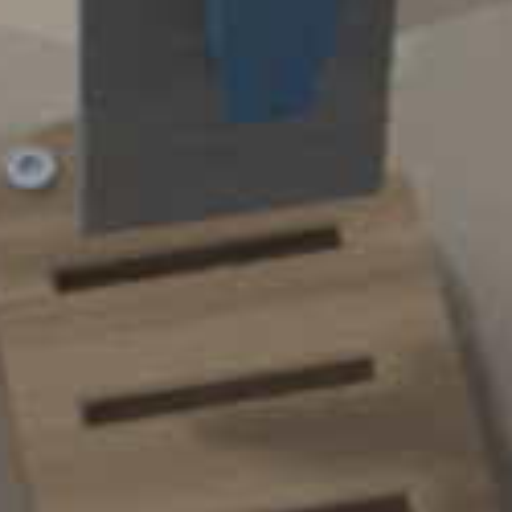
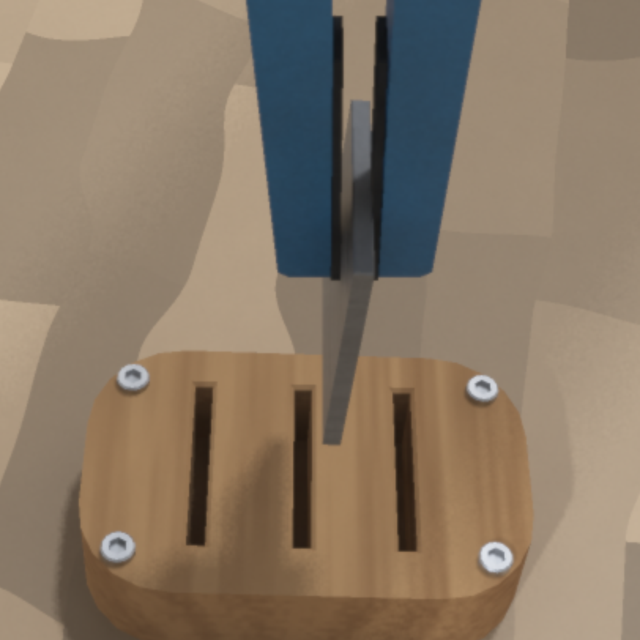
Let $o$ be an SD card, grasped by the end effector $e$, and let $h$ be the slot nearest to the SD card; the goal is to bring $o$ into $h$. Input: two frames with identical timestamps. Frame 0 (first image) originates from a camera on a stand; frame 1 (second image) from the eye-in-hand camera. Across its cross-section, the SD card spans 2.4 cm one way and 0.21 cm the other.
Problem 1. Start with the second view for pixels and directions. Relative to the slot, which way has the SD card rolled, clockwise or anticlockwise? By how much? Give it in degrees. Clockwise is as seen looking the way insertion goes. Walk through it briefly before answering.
Across its leading end, its midline runs from [322, 359] to [339, 360]
Matched to the slot, that would run from [322, 359] to [339, 360]
So it's rolled about 0°
Final answer: 0°
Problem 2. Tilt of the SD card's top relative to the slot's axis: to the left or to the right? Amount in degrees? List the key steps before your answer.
Leading end at [330, 359]
30 mm back along its center line: [360, 195]
If it were straight, that would be at [348, 188]
The difference has a component of 12.5 px to the right
At about 9.57 px/mm, that's 12.5 / 9.57 = 1.3 mm
Its top leans asin(1.3 / 30) = 2° that way, so its leading end points to the left
Final answer: 2° right
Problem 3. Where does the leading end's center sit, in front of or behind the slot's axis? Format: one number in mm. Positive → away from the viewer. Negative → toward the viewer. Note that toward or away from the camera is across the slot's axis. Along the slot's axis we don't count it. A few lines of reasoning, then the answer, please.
The second view: leading end at [330, 359], slot at [302, 464]
The first view: leading end at [230, 206], slot at [229, 388]
Let g be the gap along the axis, d the offset away from the second view's camera, and s the offset to the right in the second view
s ≈ 2.3 mm
In the second view it looks 12.5 mm out along the axis: 0.54 g + 0.84 d - 0.01 s = 12.5
In the first view it looks 0.0 mm across the axis (right is positive): -0.99 d - 0.13 s = 0.0
Solving: g = 23.7 mm, d = -0.3 mm
Final answer: -0.3
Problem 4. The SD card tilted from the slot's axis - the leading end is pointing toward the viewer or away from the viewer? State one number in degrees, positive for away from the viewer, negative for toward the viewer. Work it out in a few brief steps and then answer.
If it were straight, the SD card would be seen about 37° from end-on
It's seen about 35° from end-on
Its top leans 37 - 35 = 2° toward the viewer, so its leading end points away from the viewer
Final answer: 2
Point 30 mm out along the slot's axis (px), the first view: [230, 185]
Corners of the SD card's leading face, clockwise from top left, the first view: [78, 218], [377, 174], [382, 195], [83, 239]
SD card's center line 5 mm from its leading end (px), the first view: [231, 168]
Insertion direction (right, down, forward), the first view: [0.10, 0.59, 0.80]
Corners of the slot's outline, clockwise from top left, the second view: [294, 387], [312, 388], [311, 546], [292, 546]
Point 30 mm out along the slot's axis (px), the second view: [314, 322]
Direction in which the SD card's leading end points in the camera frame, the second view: [-0.10, 0.62, 0.78]
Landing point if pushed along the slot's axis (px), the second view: [319, 467]
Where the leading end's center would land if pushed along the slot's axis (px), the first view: [229, 365]
